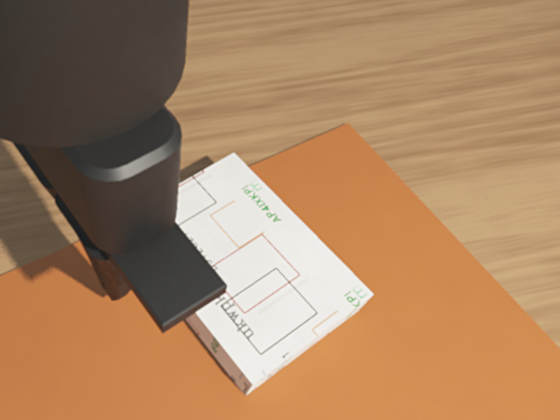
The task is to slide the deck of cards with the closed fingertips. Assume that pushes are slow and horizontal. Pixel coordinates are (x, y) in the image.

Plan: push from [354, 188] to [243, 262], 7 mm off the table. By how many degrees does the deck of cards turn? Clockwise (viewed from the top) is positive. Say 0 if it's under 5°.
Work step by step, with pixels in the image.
In the image, it goes mostly left.
The center of mass is at [239, 264].
The push's line passes through the center of mass.
Pushing left, through the center of mass, slides it with almost no turn.
Answer: 0
